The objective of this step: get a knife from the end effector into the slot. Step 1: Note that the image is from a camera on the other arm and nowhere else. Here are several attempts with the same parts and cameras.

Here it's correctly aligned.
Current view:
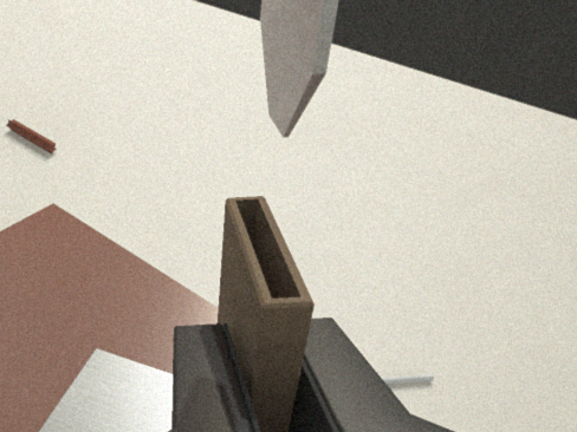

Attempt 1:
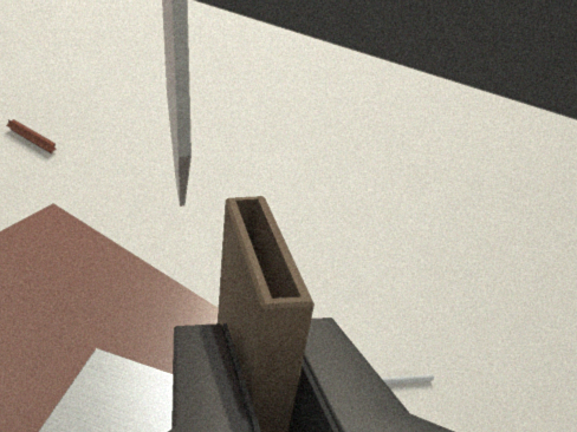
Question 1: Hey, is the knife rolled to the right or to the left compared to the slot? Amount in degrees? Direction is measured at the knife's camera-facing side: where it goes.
left, 1°
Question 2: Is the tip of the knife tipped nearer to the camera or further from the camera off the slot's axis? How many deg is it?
nearer, 2°
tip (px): (180, 193)

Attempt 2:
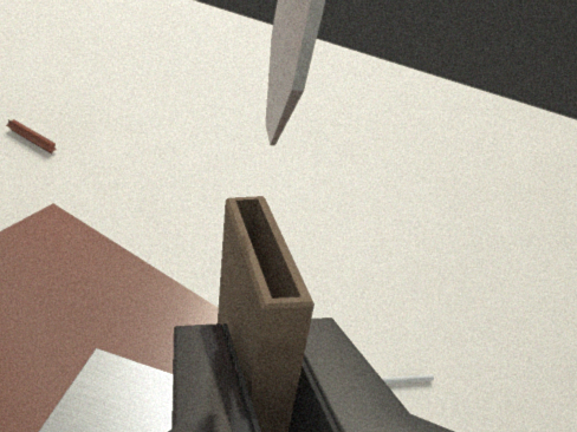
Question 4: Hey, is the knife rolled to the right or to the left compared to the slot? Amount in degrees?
left, 7°
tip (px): (270, 134)

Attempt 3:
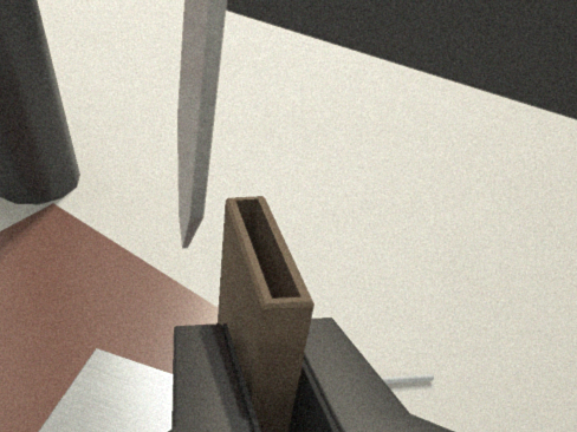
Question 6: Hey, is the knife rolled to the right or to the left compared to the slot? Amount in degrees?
left, 2°
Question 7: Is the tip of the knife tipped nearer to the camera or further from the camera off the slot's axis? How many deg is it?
further, 2°
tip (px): (182, 231)

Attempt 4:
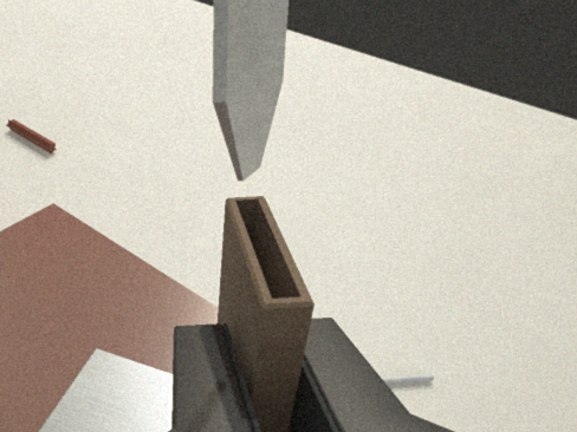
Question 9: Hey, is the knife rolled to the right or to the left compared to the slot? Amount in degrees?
left, 26°
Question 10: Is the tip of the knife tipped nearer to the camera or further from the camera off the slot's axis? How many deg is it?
nearer, 11°
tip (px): (249, 173)
